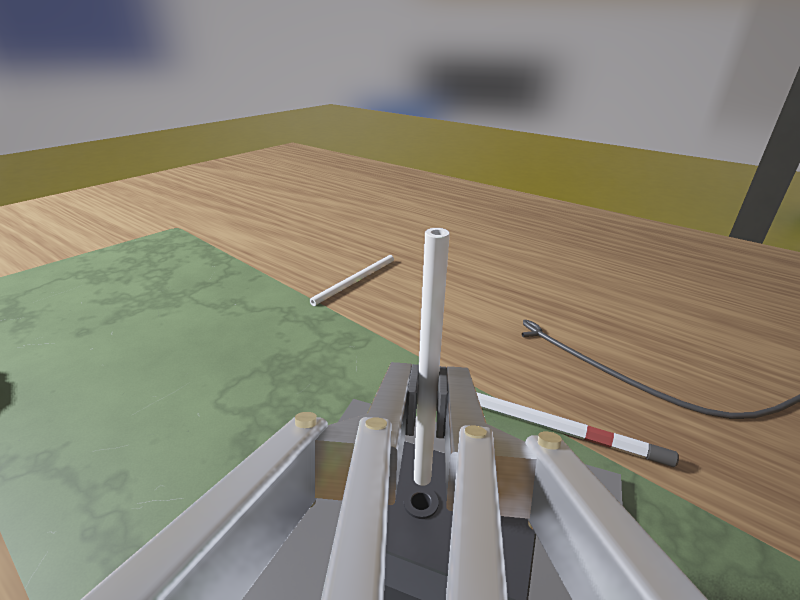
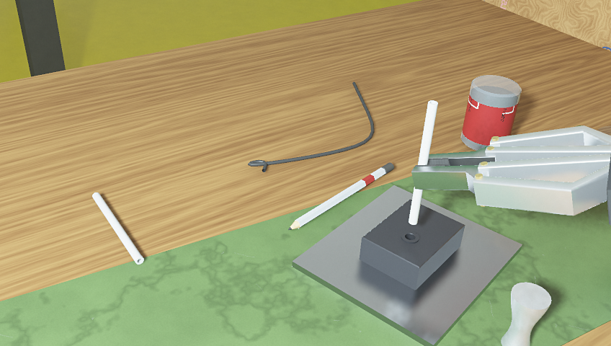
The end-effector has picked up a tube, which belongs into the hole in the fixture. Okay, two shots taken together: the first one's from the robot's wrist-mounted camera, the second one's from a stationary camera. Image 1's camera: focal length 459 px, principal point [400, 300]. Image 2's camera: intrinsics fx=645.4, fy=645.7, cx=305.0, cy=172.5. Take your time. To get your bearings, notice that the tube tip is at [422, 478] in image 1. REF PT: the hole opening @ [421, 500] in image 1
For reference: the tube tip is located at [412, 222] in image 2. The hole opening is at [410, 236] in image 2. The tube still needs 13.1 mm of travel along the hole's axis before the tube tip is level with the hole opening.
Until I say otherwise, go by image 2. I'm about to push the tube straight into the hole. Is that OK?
Yes. It's lined up and straight, so push it straight in.
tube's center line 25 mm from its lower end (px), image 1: [425, 428]
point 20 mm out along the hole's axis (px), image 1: [423, 464]
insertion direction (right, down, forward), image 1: [-0.02, 0.86, 0.52]
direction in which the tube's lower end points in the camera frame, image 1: [-0.01, 0.86, 0.52]
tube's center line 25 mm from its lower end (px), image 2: [417, 192]
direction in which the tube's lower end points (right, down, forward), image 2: [-0.04, 0.83, 0.55]
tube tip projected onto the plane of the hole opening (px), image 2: [410, 236]
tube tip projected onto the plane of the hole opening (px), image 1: [421, 501]
